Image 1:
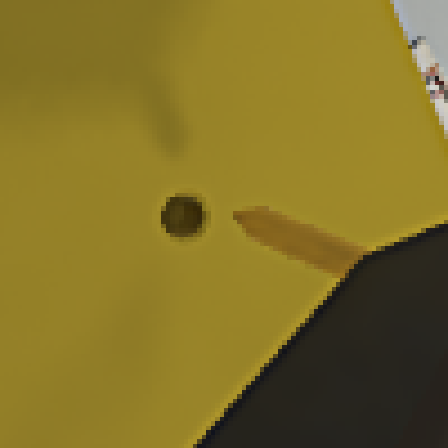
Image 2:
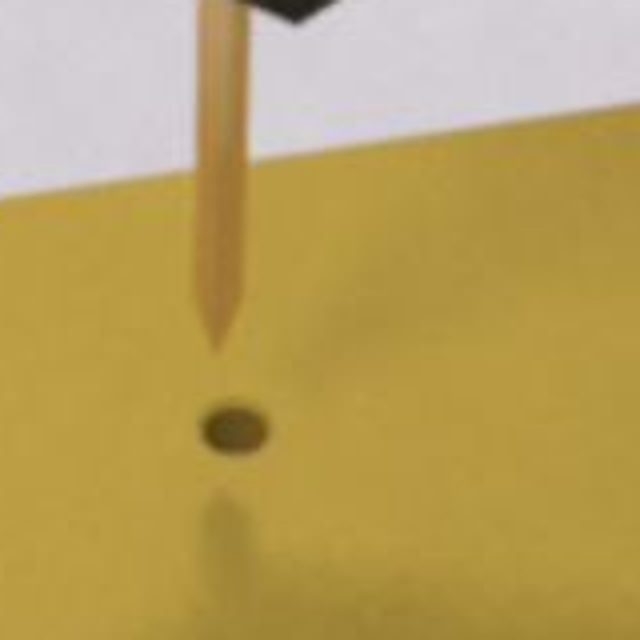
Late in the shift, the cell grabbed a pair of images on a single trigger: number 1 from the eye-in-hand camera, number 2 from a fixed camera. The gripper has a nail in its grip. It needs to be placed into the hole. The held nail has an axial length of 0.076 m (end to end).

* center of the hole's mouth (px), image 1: [184, 217]
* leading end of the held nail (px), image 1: [235, 213]
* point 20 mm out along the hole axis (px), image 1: [284, 240]
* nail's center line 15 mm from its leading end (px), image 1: [315, 247]
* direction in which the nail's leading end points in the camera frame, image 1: [-0.66, -0.23, 0.72]
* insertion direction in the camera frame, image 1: [-0.66, -0.13, 0.74]
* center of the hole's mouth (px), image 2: [235, 427]
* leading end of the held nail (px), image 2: [216, 351]
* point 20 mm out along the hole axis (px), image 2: [236, 222]
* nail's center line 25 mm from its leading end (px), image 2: [223, 59]
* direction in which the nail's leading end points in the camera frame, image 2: [-0.01, 0.76, 0.64]
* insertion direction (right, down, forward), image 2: [0.01, 0.70, 0.71]
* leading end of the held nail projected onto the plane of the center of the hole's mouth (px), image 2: [216, 437]
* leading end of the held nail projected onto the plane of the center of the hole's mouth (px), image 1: [194, 204]

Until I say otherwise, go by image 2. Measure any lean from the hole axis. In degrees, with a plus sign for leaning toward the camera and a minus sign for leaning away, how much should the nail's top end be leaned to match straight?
+6°

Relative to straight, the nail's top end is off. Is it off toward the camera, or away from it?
away

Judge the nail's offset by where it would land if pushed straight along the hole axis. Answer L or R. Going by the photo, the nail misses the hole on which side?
L

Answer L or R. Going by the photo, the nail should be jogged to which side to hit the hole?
R

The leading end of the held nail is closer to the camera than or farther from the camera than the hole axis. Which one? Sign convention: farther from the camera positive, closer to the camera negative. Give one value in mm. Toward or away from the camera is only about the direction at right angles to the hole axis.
-0.9

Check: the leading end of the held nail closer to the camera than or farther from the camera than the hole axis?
closer

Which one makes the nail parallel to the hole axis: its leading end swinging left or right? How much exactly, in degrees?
right, 1 degree
